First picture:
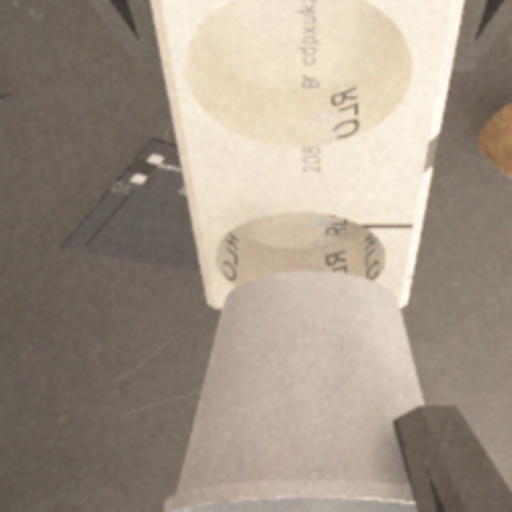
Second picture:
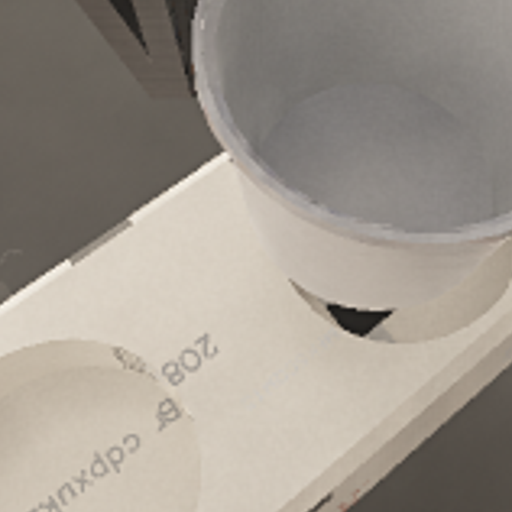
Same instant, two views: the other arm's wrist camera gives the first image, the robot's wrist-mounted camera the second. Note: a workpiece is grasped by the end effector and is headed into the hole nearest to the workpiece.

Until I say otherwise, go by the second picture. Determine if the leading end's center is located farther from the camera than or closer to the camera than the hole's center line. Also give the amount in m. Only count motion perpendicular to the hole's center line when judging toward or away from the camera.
0.0012 m closer

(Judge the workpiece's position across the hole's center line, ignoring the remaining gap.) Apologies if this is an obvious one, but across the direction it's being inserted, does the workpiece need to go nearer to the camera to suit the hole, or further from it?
further

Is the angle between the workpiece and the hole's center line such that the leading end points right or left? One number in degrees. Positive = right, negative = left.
-5

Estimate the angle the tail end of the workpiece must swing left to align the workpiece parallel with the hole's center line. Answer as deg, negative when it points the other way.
5

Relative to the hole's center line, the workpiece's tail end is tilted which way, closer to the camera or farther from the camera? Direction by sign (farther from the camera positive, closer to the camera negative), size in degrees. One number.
5

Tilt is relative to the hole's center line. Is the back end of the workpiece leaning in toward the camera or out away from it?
away
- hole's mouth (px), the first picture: (300, 261)
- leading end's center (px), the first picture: (311, 306)
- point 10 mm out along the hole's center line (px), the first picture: (300, 304)
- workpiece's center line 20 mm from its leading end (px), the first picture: (311, 415)
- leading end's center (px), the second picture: (374, 188)
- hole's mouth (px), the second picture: (401, 216)
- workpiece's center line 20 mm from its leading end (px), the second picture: (395, 113)
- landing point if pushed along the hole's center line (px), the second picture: (372, 220)
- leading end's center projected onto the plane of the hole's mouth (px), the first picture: (310, 251)
